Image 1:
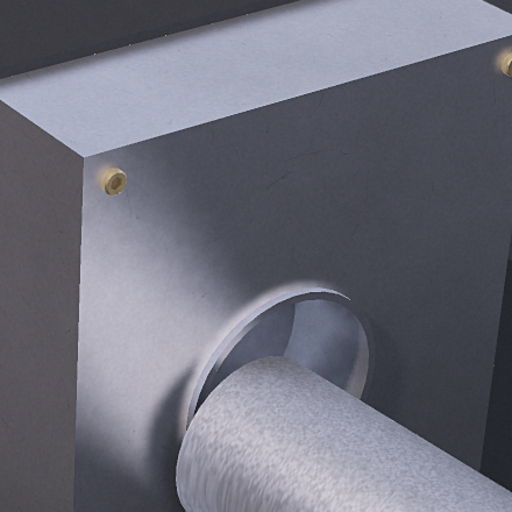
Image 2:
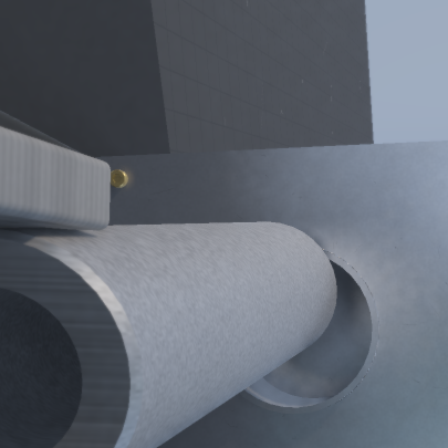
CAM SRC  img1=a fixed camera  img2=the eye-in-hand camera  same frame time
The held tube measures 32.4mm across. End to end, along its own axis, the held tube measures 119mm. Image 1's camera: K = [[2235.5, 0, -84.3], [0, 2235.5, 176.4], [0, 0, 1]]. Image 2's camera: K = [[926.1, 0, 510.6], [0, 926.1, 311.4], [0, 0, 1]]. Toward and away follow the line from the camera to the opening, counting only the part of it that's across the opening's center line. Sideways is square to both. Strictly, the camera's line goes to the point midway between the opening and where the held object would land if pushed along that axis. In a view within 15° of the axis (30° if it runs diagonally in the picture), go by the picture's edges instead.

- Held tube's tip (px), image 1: [246, 441]
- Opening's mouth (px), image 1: [285, 396]
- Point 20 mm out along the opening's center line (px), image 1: [361, 452]
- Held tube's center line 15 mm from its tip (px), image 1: [308, 481]
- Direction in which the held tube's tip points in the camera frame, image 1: [-0.58, -0.37, 0.73]
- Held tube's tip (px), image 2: [268, 290]
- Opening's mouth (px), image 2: [293, 329]
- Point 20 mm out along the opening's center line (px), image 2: [271, 332]
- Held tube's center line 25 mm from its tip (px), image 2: [237, 300]
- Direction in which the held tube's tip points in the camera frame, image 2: [-0.01, -0.10, 0.99]
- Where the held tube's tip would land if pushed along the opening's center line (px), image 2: [270, 290]
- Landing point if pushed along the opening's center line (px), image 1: [240, 436]

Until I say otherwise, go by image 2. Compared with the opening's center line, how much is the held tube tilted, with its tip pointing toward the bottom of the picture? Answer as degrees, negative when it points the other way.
-5

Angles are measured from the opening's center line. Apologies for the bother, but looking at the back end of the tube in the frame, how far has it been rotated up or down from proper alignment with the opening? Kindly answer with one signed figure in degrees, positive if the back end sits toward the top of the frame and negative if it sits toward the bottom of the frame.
-5°

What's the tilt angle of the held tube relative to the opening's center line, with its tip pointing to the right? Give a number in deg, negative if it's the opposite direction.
-1

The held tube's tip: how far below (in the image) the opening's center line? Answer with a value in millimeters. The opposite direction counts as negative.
-9.1

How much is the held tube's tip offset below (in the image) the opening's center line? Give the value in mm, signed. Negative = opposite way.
-9.1
